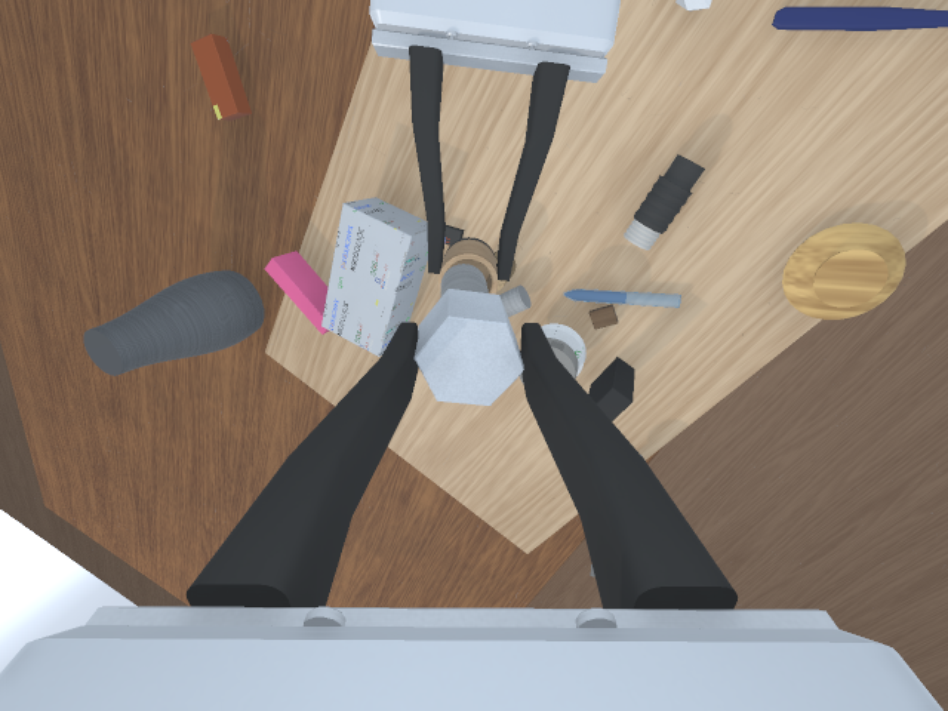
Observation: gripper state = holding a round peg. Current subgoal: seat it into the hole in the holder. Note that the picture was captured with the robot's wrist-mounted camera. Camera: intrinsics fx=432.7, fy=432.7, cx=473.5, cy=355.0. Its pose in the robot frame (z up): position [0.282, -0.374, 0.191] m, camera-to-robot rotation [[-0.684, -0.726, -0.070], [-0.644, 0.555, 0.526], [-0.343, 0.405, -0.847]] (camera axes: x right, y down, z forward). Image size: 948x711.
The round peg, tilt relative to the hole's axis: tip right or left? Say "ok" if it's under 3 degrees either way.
Left

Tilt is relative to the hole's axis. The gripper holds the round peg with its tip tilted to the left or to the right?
The tip is tilted to the left.

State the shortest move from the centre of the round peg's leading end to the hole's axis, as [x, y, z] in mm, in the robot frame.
[-1.3, -1.4, -0.7]

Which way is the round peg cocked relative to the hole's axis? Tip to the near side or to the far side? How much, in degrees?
0 degrees

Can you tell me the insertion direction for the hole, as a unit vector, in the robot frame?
[0.28, 0.19, -0.94]

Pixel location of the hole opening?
(468, 283)

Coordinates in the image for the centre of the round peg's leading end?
(463, 286)

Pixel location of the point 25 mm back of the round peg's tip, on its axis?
(465, 307)

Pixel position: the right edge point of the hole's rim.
(491, 286)

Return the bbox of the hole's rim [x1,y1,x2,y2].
[444, 260, 491, 305]

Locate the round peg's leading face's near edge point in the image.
(465, 264)

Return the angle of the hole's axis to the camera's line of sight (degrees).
19 degrees

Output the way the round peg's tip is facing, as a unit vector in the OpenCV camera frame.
[-0.05, -0.49, 0.87]

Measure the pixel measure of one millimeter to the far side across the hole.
2.1

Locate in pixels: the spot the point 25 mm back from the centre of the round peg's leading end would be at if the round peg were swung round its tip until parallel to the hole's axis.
(461, 306)

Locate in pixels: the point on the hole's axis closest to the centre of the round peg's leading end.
(468, 285)

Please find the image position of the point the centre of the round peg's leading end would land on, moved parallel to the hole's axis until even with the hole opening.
(463, 284)
